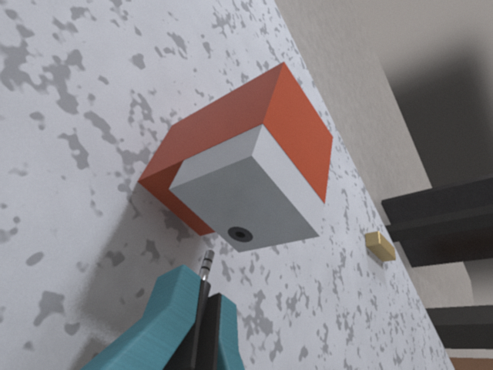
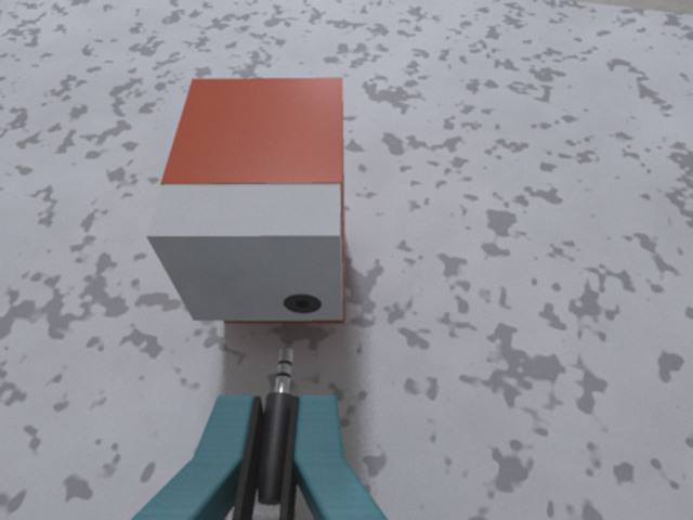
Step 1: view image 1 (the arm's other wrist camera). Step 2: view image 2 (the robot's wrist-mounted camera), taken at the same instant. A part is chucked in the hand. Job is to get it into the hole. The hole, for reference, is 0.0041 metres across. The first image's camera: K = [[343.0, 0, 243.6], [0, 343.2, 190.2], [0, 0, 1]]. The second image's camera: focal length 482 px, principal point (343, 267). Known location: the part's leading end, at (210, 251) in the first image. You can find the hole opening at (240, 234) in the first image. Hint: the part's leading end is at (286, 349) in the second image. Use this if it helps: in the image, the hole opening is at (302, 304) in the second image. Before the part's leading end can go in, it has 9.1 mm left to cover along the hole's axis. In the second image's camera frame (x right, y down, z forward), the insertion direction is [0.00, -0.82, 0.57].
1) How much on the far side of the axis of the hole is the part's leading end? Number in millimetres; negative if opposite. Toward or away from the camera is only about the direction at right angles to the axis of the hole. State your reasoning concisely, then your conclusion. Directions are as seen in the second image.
The second image: tip at (286, 349), hole at (302, 304)
The first image: tip at (210, 251), hole at (240, 234)
Let g be the gap along the axis, d the offset away from the second image's camera, and s the offset to the right in the second image
s ≈ -3.3 mm
In the second image it looks 12.2 mm out along the axis: 0.86 g + 0.5 d + 0.01 s = 12.2
In the first image it looks -8.8 mm across the axis (right is positive): -0.76 d + 0.65 s = -8.8
Solving: g = 9.1 mm, d = 8.8 mm
Final answer: 8.8

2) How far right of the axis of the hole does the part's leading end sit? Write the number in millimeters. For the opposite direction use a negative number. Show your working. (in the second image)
Tip at (286, 349), hole at (302, 304)
Gap along the axis ≈ 9.1 mm
Pushed straight in, it lands at (289, 318)
Its miss has a component of 12.3 px left
Scale that way ≈ 3.71 px/mm
Offset = 12.3 / 3.71 = 3.3 mm
Final answer: -3.3

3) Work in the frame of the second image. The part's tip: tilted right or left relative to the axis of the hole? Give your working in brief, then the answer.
Tip at (286, 349)
30 mm back along its center line: (273, 464)
If it were straight, that would be at (277, 468)
The difference has a component of 4.1 px left
At about 4.4 px/mm, that's 4.1 / 4.4 = 0.9 mm
Its back end leans asin(0.9 / 30) = 2° that way, so its tip points right
Final answer: right

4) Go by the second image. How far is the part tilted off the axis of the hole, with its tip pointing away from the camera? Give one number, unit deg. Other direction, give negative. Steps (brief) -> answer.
Tip at (286, 349)
30 mm back along its center line: (273, 464)
If it were straight, that would be at (277, 468)
The difference has a component of 2.7 px closer to the camera
At about 0.99 px/mm, that's 2.7 / 0.99 = 2.7 mm
Its back end leans asin(2.7 / 30) = 5° that way, so its tip points farther from the camera
Final answer: 5
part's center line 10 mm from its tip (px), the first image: (203, 274)
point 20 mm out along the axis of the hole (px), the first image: (226, 281)
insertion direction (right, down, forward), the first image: [0.24, -0.73, 0.64]
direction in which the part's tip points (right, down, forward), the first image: [0.18, -0.69, 0.70]
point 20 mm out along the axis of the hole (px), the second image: (298, 376)
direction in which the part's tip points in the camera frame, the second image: [0.03, -0.77, 0.64]
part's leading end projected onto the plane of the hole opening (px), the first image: (217, 232)

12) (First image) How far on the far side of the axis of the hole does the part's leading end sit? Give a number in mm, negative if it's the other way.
3.4

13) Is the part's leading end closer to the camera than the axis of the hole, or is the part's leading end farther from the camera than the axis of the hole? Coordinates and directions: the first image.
farther
